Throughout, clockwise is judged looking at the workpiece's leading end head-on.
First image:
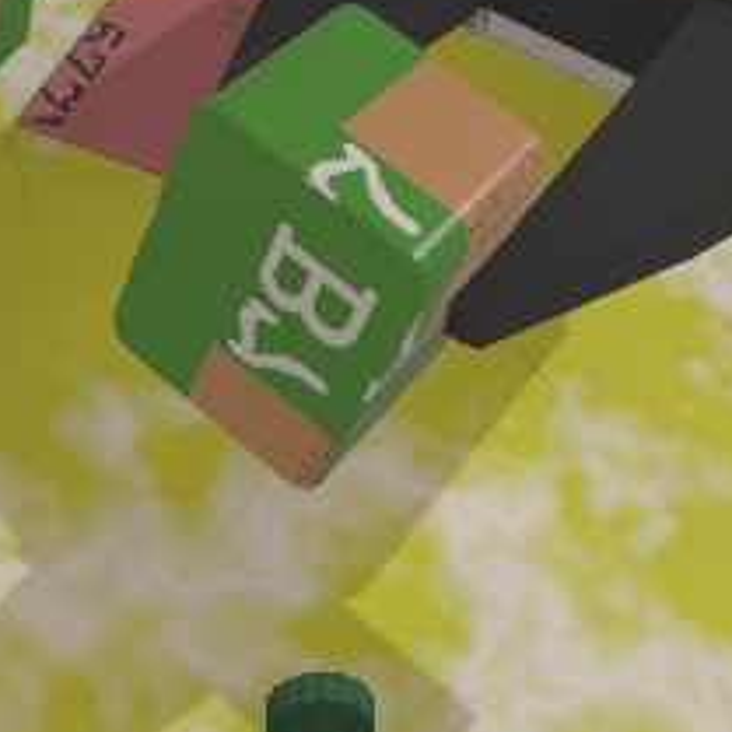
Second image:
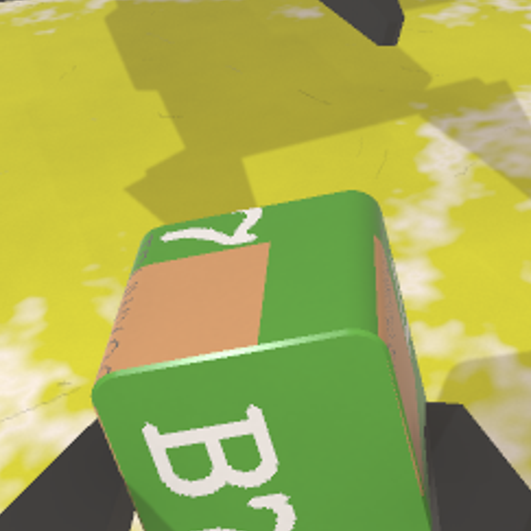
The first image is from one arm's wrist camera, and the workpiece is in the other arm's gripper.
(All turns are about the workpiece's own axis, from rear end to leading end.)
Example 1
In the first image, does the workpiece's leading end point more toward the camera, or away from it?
Toward
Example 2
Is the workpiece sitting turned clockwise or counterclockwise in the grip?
Clockwise
